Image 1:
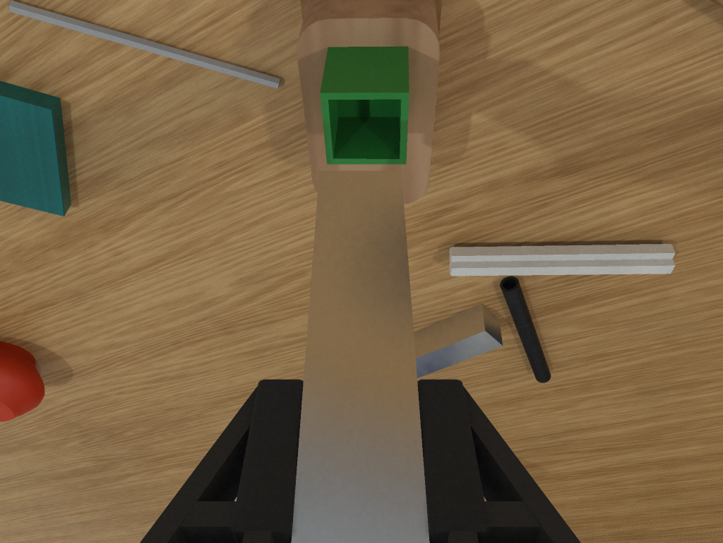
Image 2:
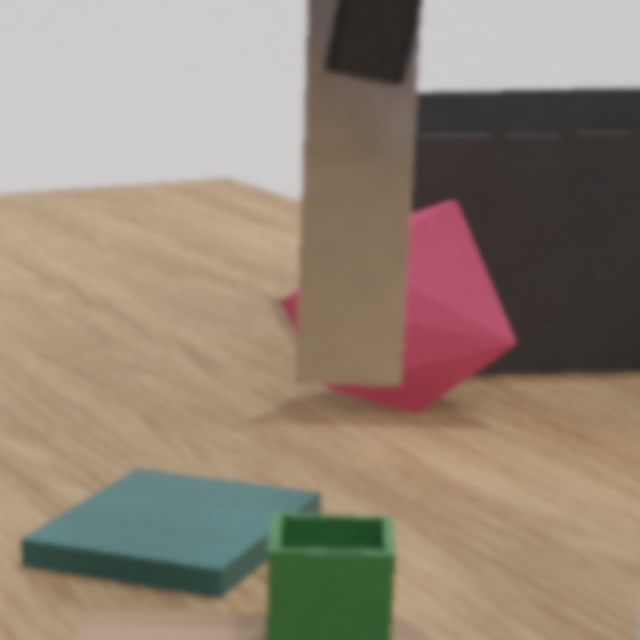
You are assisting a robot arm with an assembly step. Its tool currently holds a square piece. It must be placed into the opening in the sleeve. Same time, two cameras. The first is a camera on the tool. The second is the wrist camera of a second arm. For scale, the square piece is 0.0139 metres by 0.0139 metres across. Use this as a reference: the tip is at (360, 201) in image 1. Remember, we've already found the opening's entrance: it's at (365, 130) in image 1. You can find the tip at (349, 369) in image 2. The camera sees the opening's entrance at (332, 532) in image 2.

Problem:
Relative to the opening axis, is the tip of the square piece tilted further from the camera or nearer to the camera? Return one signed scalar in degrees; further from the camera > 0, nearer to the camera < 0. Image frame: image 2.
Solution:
3
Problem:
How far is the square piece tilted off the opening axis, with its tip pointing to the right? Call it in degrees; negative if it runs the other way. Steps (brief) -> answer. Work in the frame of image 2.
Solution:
Tip at (349, 369)
30 mm back along its center line: (359, 140)
If it were straight, that would be at (360, 139)
The difference has a component of 1.1 px to the left
At about 7.86 px/mm, that's 1.1 / 7.86 = 0.1 mm
Its back end leans asin(0.1 / 30) = 0° that way
=> 0
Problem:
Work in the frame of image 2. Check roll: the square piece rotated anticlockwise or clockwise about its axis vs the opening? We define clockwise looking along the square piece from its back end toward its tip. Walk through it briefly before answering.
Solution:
Across its tip, its midline runs from (298, 368) to (401, 370)
Matched to the opening, that would run from (298, 369) to (401, 370)
So it's rolled about 2° clockwise
=> Clockwise
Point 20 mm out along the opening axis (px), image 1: (361, 194)
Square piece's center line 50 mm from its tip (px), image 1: (360, 484)
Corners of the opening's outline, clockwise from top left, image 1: (328, 99), (401, 99), (399, 159), (333, 158)
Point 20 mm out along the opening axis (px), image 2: (338, 393)
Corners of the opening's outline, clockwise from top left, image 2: (282, 515), (383, 518), (385, 550), (279, 548)
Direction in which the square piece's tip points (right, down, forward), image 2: [0.03, 0.89, 0.46]
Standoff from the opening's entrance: 23.3 mm
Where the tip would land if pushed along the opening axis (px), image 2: (341, 533)
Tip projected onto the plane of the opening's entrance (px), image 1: (365, 125)
